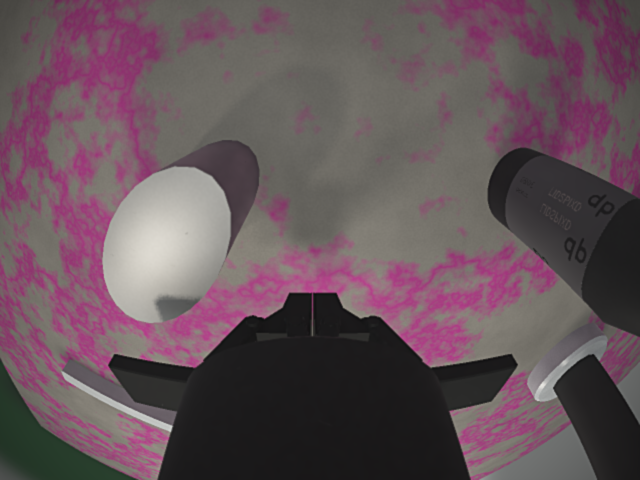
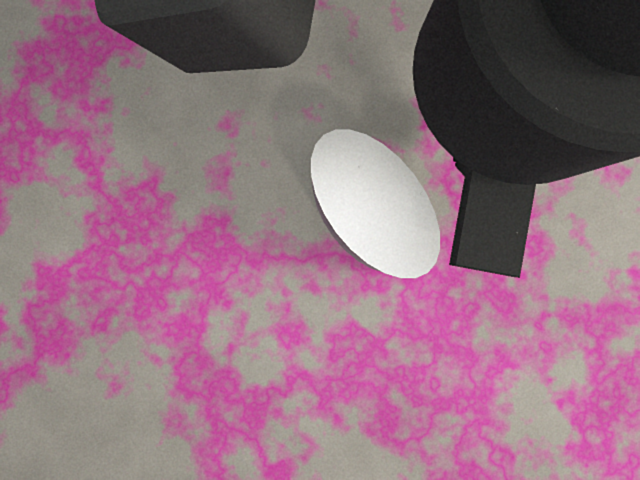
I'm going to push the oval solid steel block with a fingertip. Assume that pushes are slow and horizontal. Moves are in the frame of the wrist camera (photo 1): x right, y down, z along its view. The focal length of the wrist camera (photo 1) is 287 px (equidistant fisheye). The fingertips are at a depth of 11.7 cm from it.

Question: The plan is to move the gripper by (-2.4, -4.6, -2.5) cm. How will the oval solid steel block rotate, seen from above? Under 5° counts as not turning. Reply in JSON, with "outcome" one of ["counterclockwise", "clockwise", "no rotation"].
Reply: {"outcome": "counterclockwise"}
